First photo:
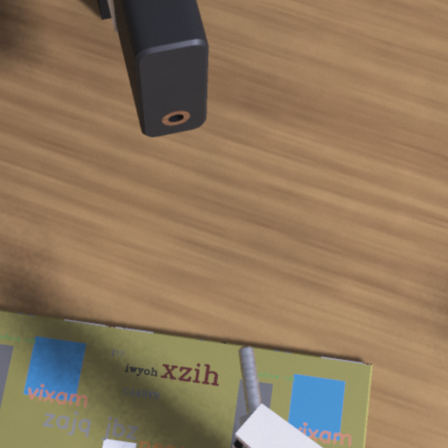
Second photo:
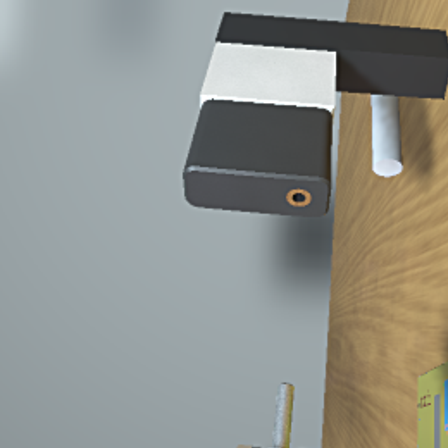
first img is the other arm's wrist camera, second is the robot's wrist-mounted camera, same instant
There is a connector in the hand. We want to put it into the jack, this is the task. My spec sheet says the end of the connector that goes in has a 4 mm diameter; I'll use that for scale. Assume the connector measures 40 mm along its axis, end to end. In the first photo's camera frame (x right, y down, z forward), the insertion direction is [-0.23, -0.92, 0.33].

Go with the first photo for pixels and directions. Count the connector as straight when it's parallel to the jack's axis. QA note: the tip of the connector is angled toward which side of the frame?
Right
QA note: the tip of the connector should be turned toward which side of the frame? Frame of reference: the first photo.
Left
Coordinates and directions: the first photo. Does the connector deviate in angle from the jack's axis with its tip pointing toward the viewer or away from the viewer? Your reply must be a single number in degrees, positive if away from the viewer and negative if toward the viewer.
2
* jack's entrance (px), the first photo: (176,118)
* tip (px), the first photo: (245,347)
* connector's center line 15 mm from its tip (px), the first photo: (253,404)
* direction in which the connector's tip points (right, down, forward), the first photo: [-0.13, -0.92, 0.36]
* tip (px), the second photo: (286,384)
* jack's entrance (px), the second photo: (298,197)
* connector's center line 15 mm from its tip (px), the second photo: (281,441)
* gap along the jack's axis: 67.9 mm
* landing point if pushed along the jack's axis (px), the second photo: (298,191)
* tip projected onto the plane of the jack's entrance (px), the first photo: (186,115)
